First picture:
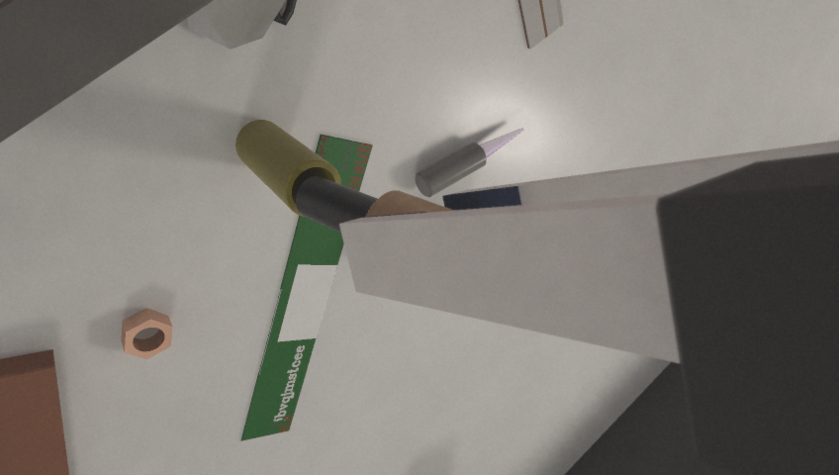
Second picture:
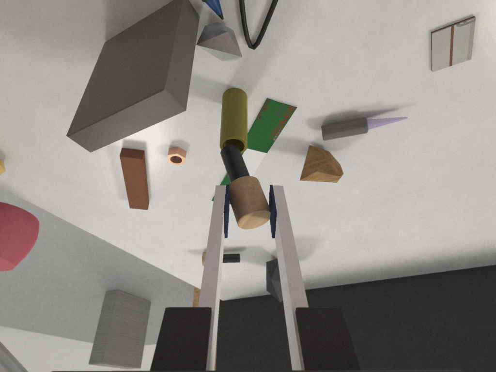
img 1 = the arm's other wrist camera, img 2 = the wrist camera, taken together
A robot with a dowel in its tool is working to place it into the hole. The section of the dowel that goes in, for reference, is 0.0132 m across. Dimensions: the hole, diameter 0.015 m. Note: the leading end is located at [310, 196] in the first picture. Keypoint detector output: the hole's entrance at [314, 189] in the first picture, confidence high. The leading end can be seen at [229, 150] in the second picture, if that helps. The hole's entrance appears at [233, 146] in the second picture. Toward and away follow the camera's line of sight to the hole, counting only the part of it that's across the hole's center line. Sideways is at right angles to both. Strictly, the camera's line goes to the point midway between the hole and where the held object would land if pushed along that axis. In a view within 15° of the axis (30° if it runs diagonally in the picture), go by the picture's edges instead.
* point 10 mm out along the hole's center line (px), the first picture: [328, 201]
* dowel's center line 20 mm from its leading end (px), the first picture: [357, 215]
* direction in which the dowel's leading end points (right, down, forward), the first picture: [-0.79, -0.32, 0.53]
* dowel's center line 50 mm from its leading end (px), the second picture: [252, 211]
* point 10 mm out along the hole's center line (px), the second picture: [233, 157]
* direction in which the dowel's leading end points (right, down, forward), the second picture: [-0.30, -0.79, 0.54]
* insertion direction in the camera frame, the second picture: [0.00, -0.83, 0.56]
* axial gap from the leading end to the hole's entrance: 3.4 mm
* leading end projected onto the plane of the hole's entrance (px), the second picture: [229, 146]
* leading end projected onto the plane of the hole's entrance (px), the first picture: [306, 192]
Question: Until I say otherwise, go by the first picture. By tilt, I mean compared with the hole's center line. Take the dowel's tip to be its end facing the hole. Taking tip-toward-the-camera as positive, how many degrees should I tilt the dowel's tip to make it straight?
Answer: -10.8 degrees
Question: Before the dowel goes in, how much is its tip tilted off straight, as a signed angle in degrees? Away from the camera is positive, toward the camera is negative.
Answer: -10.8°
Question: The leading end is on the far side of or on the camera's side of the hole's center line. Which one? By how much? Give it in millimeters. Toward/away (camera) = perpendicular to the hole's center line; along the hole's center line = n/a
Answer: camera's side, 1.6 mm
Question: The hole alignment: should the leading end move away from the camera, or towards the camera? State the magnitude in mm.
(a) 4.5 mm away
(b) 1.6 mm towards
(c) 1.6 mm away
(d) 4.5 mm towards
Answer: c
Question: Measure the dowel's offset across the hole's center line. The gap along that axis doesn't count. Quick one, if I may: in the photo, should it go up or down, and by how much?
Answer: Up, 2.2 mm
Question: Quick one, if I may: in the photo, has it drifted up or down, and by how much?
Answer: Down, 2.2 mm
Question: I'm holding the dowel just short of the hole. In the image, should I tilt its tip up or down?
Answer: Up
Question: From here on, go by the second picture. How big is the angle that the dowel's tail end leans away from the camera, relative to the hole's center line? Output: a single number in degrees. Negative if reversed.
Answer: -1.4
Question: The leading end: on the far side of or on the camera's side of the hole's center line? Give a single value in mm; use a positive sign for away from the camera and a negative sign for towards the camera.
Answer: 0.3
